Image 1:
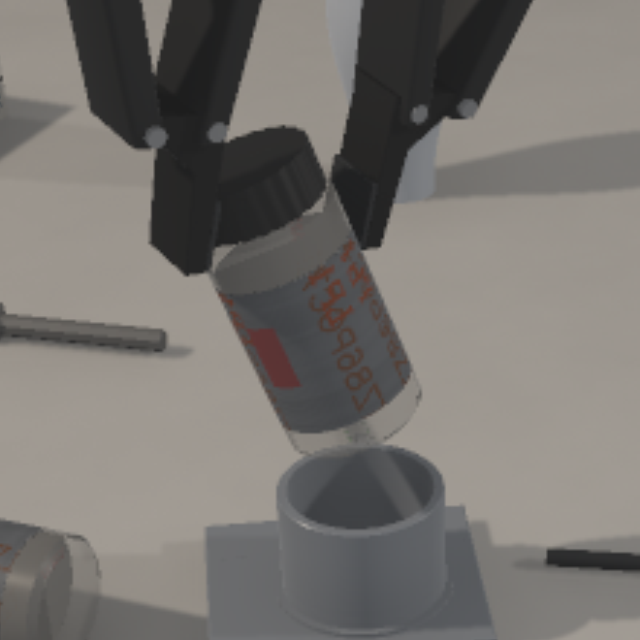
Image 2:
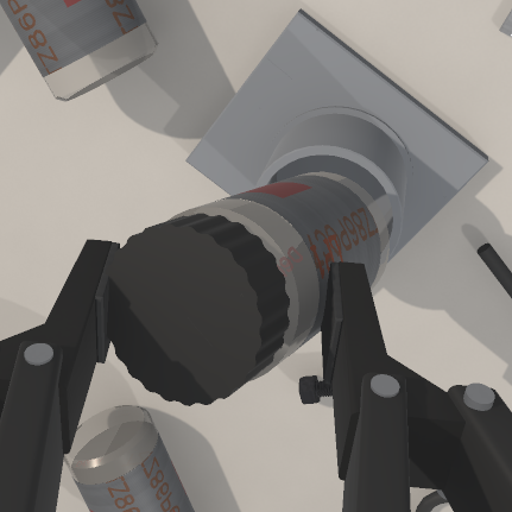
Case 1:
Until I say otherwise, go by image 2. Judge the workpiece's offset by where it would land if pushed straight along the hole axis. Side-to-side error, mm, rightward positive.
1.7 mm
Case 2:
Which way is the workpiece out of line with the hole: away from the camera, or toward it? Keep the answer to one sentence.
It is out of line toward the camera.
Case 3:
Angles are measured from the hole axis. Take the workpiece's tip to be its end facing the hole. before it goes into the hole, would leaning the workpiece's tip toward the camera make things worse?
no
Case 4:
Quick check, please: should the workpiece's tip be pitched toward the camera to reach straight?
Yes
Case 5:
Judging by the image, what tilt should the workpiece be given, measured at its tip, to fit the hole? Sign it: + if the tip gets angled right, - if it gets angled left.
-17°
